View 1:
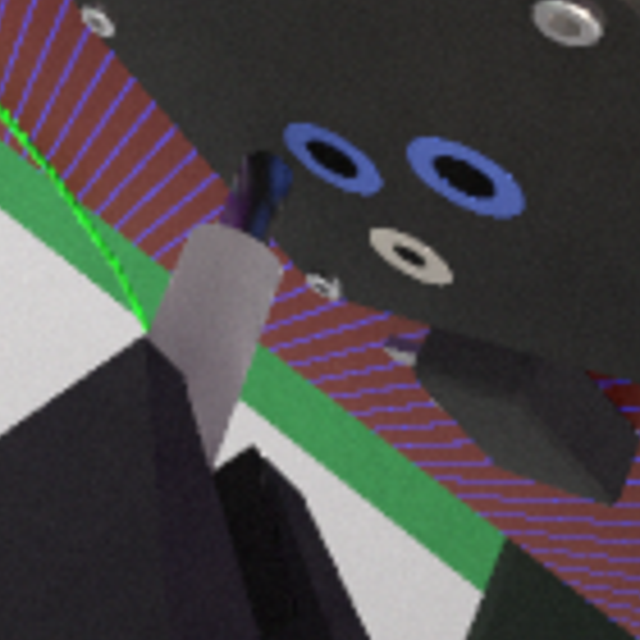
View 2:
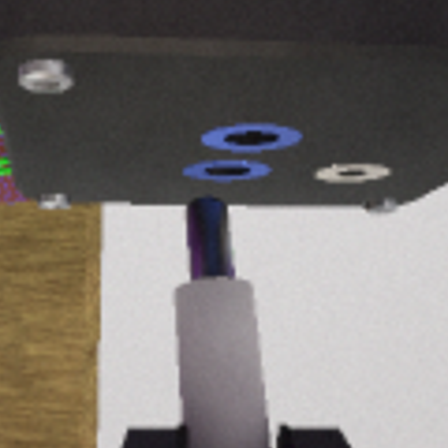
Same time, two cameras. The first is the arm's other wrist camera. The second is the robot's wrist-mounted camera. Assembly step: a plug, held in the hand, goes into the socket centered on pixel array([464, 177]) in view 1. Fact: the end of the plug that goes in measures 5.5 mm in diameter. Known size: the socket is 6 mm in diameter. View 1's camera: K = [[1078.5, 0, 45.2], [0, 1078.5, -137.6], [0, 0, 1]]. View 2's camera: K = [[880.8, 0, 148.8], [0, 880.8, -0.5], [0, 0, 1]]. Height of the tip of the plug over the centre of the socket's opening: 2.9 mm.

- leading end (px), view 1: (270, 162)
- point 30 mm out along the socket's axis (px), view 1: (310, 485)
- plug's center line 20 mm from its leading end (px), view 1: (203, 336)
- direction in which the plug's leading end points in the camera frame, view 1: [0.45, -0.64, 0.62]
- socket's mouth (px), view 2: (251, 138)
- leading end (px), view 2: (205, 202)
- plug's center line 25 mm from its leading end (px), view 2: (224, 416)
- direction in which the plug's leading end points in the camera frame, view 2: [-0.05, -0.82, 0.57]
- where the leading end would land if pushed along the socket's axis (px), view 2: (205, 179)
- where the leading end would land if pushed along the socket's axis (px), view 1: (283, 141)
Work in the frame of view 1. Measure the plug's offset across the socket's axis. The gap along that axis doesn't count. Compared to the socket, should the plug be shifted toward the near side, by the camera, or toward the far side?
Toward the near side, 14.2 mm.
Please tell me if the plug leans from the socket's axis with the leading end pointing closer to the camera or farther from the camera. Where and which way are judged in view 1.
farther
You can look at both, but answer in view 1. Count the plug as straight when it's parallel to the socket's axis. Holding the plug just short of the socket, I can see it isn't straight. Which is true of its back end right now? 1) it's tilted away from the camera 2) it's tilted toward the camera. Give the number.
2
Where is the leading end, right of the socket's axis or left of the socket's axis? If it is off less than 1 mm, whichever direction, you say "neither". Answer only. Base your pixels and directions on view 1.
left
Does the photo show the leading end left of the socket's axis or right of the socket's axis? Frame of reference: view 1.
left
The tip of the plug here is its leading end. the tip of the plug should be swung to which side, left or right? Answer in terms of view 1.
right
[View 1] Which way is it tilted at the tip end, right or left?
left
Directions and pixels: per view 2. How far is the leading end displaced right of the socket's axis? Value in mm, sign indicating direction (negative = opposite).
-5.5
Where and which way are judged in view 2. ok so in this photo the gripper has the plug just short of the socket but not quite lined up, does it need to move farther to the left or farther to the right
farther to the right
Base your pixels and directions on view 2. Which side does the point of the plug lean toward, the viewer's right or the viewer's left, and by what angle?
The viewer's left, 4°
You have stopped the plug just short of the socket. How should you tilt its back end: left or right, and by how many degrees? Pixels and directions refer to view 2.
Left, 4°
